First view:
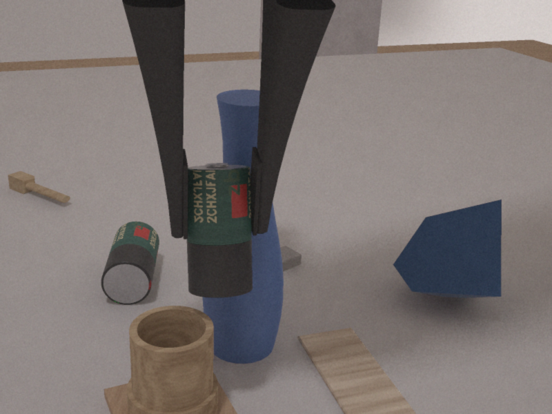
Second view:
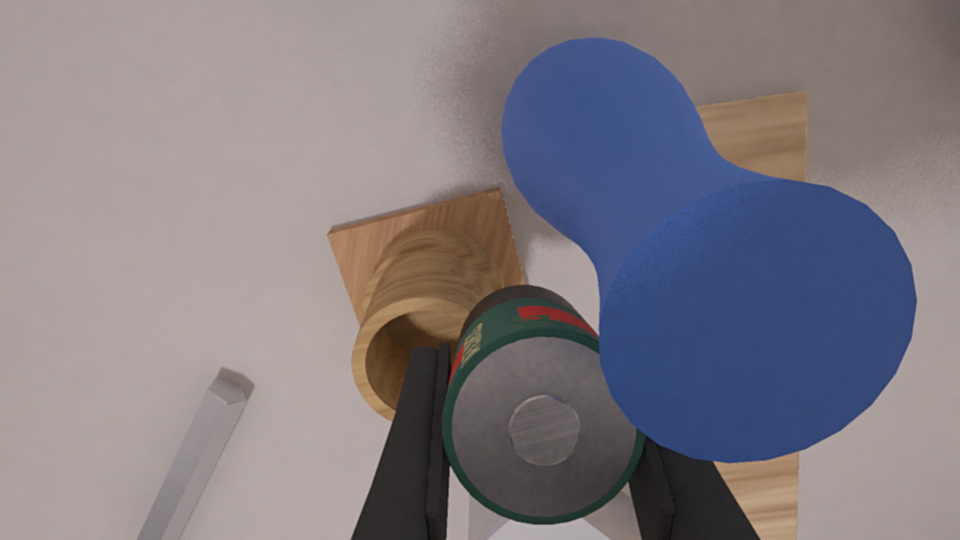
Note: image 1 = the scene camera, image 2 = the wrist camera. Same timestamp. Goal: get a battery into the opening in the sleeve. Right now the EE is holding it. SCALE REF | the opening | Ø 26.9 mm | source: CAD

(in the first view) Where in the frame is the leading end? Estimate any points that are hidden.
(220,290)

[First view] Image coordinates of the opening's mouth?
(171,327)

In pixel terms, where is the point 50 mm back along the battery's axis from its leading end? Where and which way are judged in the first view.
(217,167)

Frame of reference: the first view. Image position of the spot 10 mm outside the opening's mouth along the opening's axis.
(171,306)

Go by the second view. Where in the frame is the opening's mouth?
(426,366)

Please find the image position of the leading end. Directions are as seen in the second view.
(523,349)

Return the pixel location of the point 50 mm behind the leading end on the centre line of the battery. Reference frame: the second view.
(544,428)

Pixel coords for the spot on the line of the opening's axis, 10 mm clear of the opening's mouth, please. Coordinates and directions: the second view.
(423,390)

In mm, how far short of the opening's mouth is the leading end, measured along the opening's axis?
10.1 mm

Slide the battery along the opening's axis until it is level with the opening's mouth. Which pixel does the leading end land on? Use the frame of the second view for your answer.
(520,326)

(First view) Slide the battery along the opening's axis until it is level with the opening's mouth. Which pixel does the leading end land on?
(220,311)

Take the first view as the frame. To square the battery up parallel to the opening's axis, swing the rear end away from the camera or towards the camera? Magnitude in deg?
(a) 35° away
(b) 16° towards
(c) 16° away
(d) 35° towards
b

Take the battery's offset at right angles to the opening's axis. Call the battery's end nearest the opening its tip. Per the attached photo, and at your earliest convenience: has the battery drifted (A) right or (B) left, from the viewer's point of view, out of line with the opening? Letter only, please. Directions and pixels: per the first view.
A

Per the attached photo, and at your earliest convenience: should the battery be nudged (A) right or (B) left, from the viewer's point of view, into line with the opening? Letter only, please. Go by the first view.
B

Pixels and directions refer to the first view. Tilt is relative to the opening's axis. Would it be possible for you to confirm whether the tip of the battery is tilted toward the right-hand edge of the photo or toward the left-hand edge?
It is tilted toward the right-hand edge.

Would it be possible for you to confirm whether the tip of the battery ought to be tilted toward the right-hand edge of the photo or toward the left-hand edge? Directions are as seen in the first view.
It ought to be tilted toward the left-hand edge.

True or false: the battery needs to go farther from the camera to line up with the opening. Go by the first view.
False

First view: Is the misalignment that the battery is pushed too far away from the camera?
Yes

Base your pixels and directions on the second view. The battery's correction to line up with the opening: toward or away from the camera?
Away

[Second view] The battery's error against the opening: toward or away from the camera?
Toward
